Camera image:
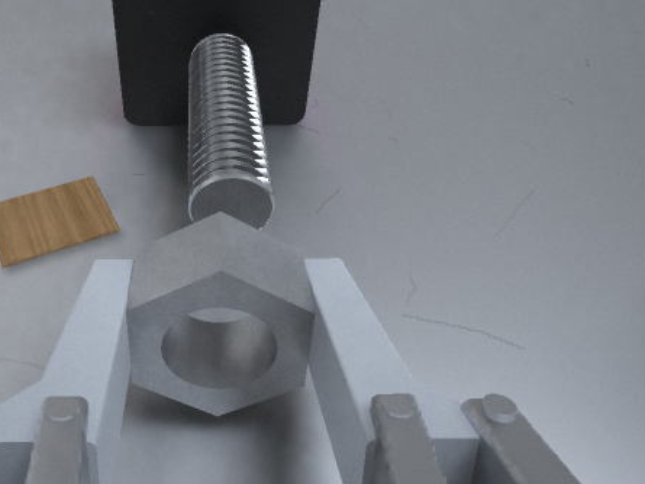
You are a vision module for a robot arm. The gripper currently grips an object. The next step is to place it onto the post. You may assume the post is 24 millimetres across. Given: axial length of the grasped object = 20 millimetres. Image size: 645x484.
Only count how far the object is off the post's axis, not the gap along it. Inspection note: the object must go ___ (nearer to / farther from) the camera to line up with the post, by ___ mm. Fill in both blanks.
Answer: Nearer to, 4.2 mm
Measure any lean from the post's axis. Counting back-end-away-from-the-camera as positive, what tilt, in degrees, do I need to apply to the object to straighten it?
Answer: 9 degrees
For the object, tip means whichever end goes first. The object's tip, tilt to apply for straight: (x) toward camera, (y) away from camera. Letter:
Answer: x
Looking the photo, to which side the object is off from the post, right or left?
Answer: Left
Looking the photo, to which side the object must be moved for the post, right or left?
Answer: Right
